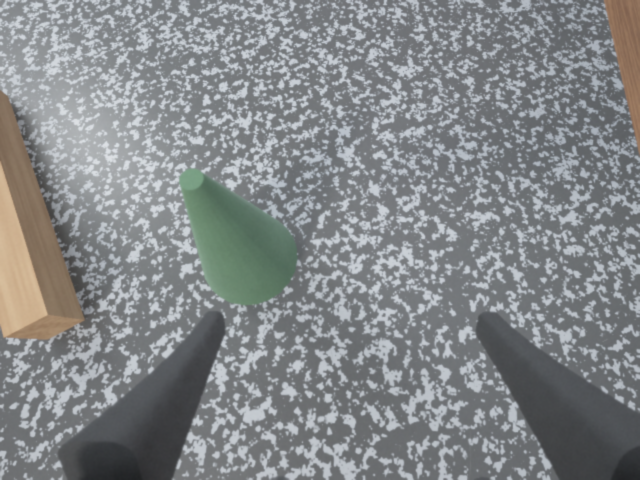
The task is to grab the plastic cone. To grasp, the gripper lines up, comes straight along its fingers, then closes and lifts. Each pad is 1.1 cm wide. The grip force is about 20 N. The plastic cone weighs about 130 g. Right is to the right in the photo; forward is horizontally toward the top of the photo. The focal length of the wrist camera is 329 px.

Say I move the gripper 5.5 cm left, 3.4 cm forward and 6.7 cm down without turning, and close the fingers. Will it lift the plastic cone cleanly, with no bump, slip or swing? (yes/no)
no
